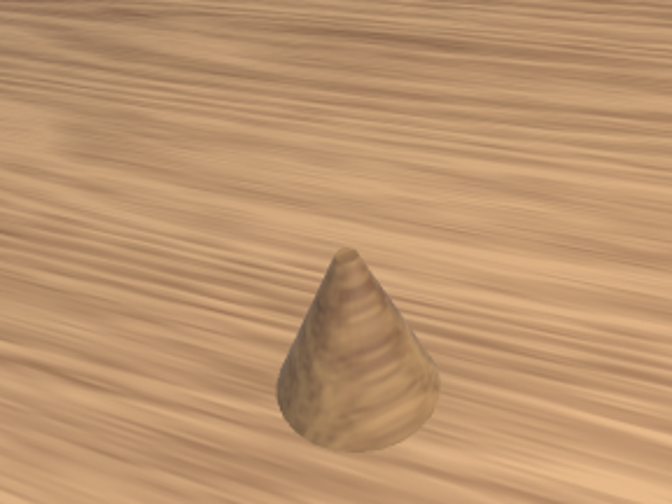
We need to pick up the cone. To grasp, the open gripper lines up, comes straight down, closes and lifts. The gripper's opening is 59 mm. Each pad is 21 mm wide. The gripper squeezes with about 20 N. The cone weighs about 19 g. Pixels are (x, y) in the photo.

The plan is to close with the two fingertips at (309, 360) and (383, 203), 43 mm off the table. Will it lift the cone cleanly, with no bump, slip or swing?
Yes
